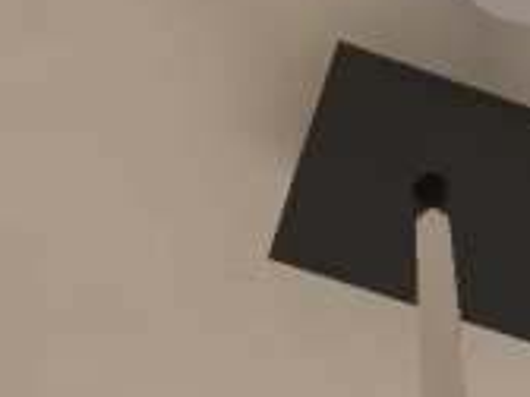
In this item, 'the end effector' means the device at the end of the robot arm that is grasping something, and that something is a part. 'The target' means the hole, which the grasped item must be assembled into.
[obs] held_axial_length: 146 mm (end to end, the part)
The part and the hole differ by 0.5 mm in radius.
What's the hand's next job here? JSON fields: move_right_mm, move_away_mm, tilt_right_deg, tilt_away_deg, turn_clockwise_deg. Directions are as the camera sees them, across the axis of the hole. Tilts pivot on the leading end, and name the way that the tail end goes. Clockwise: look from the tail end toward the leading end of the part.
{"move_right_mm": 0.0, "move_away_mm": 0.2, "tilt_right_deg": 0, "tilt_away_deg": 0, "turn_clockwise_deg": 0}
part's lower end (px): (432, 207)
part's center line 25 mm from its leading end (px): (435, 251)
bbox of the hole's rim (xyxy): [412, 173, 450, 208]
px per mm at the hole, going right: 4.3
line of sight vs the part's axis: 21°
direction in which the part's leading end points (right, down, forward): [0.01, -0.40, 0.92]
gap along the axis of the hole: 12 mm
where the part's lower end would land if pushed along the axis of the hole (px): (431, 190)
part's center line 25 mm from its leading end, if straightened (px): (434, 251)
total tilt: 0°
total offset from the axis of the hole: 0 mm
